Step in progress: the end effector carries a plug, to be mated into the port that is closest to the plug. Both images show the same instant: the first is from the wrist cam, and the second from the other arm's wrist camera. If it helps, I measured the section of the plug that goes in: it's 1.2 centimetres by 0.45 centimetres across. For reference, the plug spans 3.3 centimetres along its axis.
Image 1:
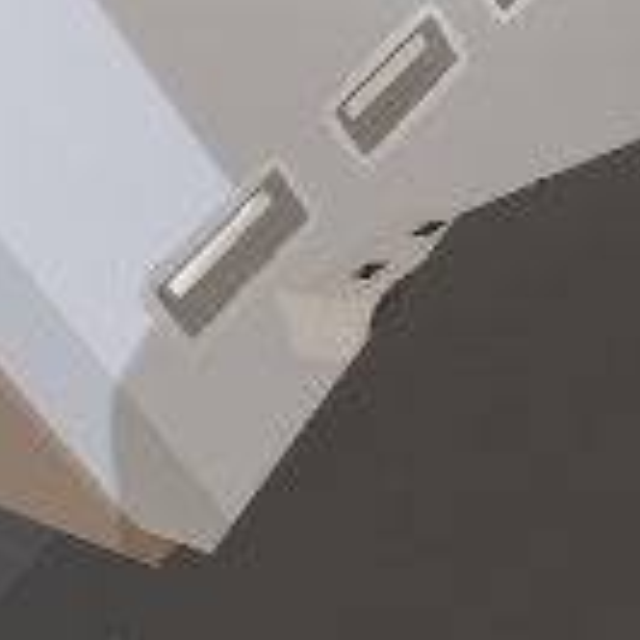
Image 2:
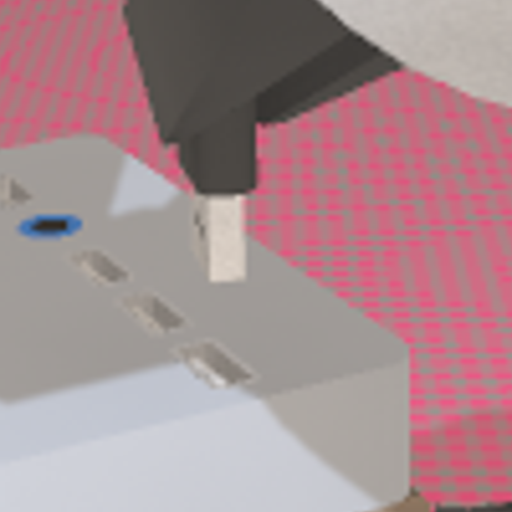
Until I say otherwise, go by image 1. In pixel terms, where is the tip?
(353, 276)
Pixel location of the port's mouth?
(235, 252)
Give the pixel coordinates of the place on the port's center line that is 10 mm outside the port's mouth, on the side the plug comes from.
(316, 259)
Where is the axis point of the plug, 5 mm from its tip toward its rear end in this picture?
(403, 280)
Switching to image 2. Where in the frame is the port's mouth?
(214, 364)
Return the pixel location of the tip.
(218, 266)
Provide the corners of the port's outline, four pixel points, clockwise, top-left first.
(176, 350), (209, 342), (253, 378), (219, 387)
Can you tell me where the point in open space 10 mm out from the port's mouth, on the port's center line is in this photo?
(211, 292)
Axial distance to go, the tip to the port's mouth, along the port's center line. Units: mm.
13 mm
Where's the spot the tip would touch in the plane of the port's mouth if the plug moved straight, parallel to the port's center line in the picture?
(222, 362)
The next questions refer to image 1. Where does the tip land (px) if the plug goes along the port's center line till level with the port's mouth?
(241, 264)
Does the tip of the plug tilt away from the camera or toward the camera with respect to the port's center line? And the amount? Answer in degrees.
Toward, 3 degrees
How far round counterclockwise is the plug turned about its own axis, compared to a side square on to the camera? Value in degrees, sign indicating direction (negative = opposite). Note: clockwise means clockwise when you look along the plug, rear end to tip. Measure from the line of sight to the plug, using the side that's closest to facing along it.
+33
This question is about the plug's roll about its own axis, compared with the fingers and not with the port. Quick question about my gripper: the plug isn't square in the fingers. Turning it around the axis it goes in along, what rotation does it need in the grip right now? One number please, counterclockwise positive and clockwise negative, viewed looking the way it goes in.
16°
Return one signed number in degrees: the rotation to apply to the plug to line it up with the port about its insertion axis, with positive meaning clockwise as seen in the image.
-16
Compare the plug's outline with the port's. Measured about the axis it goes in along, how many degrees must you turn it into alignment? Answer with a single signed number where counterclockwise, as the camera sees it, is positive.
+16 degrees
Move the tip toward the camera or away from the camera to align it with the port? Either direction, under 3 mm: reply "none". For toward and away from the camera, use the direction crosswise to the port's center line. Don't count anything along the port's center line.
none
